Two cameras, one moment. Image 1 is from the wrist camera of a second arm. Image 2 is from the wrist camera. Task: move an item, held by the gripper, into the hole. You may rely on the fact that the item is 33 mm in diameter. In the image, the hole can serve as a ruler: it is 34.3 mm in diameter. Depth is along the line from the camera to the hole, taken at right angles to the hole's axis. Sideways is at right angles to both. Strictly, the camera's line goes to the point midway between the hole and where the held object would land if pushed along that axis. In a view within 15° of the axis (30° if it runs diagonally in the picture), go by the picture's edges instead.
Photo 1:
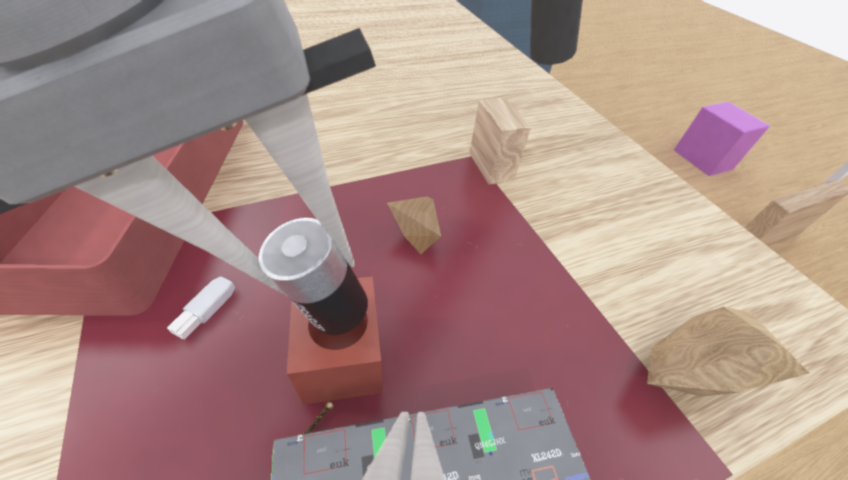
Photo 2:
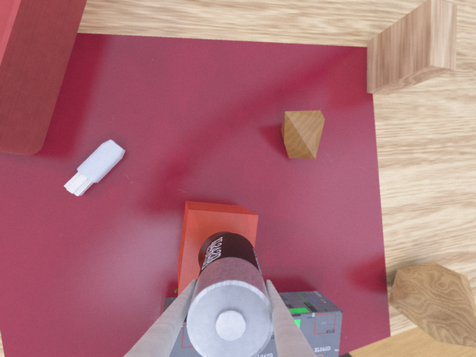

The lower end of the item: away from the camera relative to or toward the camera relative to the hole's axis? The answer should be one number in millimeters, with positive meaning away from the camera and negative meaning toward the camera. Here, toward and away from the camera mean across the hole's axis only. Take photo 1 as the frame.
3
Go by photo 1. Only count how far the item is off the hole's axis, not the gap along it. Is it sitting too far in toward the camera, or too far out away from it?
Too far out away from it
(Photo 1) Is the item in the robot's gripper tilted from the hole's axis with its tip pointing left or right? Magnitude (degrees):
right, 13.1°
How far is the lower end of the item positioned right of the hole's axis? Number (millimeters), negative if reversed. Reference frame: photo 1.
3
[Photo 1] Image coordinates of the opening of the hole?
(338, 322)
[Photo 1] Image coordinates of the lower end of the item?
(340, 307)
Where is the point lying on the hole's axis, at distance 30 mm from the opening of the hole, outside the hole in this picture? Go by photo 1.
(332, 294)
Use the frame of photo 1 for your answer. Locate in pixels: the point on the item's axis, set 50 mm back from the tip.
(305, 260)
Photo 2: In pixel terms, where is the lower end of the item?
(230, 257)
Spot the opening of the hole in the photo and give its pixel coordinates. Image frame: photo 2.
(223, 256)
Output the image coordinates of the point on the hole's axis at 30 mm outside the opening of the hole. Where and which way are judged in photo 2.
(233, 275)
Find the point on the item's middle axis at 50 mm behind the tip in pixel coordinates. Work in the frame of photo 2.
(230, 305)
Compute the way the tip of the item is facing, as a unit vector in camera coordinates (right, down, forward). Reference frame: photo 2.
[-0.04, -0.05, 1.00]
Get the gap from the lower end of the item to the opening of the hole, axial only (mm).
11 mm
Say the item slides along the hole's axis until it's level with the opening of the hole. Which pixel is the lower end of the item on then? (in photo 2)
(226, 252)
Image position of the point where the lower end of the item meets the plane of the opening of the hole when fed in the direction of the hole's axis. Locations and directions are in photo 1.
(341, 317)
